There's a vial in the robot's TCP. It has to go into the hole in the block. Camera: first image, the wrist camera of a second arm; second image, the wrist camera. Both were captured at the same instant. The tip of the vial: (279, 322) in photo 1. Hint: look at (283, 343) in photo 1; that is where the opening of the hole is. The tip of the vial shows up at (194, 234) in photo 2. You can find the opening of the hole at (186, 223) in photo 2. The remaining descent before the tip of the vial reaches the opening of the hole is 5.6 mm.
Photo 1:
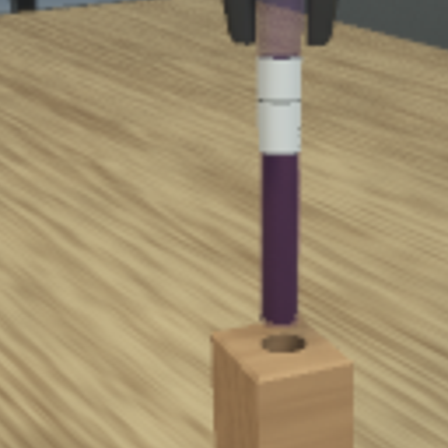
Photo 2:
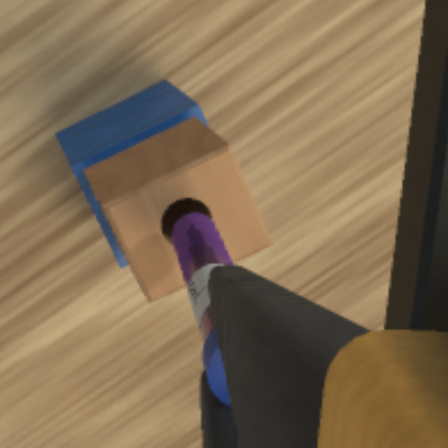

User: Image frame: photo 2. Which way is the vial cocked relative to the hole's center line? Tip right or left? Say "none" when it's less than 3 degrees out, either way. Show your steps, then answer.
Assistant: Tip at (194, 234)
20 mm back along its center line: (203, 259)
If it were straight, that would be at (214, 260)
The difference has a component of 10.4 px left
At about 5.13 px/mm, that's 10.4 / 5.13 = 2.0 mm
Its rear end leans asin(2.0 / 20) = 6° that way, so its tip points right
Answer: Right
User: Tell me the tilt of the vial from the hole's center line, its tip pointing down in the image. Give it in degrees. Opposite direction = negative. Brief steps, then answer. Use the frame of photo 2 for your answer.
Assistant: Tip at (194, 234)
20 mm back along its center line: (203, 259)
If it were straight, that would be at (214, 260)
The difference has a component of 1.1 px up in the image
At about 4.99 px/mm, that's 1.1 / 4.99 = 0.2 mm
Its rear end leans asin(0.2 / 20) = 1° that way, so its tip points down in the image
Answer: +1
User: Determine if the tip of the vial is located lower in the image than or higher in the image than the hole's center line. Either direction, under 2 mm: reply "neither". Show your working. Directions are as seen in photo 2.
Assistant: Tip at (194, 234), hole at (186, 223)
Gap along the axis ≈ 5.6 mm
Pushed straight in, it lands at (189, 227)
Its miss has a component of 4.2 px down in the image
Scale that way ≈ 4.57 px/mm
Offset = 4.2 / 4.57 = 0.9 mm
Answer: neither
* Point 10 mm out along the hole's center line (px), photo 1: (283, 304)
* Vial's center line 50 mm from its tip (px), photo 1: (279, 108)
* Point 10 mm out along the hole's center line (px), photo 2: (195, 235)
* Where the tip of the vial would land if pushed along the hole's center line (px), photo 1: (279, 344)
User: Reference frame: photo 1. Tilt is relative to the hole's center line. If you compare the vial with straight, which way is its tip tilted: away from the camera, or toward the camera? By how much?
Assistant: Toward the camera, 6 degrees
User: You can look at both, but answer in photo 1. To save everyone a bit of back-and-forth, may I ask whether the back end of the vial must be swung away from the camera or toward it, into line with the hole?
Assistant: Toward
